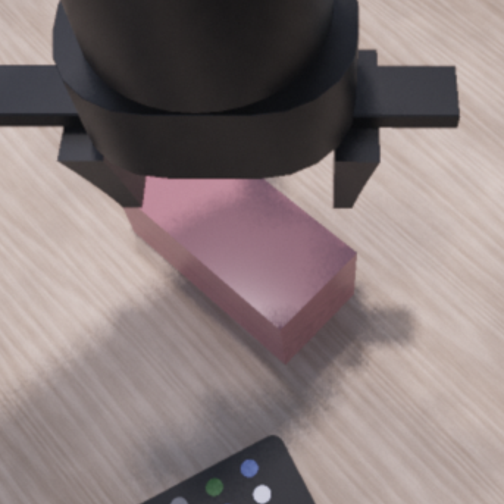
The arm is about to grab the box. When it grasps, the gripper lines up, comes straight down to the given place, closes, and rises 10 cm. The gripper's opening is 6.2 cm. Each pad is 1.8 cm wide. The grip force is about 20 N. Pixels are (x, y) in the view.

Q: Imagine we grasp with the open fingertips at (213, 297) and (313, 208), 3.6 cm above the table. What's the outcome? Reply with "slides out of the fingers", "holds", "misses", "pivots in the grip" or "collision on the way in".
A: holds
